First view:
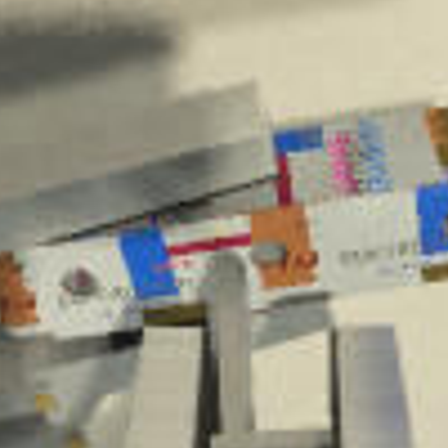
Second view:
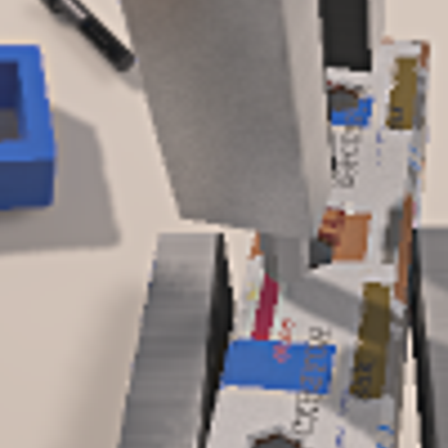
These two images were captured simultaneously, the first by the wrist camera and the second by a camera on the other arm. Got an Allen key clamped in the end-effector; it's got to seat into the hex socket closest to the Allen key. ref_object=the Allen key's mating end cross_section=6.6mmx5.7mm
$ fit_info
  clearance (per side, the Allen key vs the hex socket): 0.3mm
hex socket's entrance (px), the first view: [267, 257]
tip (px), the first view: [227, 265]
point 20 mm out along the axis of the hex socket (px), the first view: [274, 339]
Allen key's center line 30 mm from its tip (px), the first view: [232, 397]
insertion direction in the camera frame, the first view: [-0.12, -0.61, 0.78]
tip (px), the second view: [287, 269]
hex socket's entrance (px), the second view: [311, 248]
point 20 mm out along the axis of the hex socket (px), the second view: [303, 147]
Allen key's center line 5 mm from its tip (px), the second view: [284, 245]
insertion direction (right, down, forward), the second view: [-0.01, 0.77, 0.64]
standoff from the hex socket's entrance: 3.1 mm
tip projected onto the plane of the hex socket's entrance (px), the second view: [288, 283]
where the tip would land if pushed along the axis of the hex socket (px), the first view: [227, 253]

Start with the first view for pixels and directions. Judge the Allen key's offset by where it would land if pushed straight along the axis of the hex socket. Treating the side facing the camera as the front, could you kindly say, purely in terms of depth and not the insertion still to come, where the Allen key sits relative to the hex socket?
In front of it

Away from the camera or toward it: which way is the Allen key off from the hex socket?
toward

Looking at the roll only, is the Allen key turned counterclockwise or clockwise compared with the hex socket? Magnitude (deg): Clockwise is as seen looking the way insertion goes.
Can't tell exactly from this view: somewhere between 27° clockwise and 1° counterclockwise. I'd look again from closer, or from another side.

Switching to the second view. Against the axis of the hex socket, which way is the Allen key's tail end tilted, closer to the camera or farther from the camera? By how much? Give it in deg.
Unclear from this view: probably between 10° closer and 24° farther. A closer look or another angle would help.

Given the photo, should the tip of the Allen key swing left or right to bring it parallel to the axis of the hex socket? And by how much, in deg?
Unclear from this view: probably between 9° left and 19° right. I'd look again from closer, or from another side.

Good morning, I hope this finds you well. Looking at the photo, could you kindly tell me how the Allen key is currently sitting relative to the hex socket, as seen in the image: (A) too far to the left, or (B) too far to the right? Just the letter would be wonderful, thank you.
A
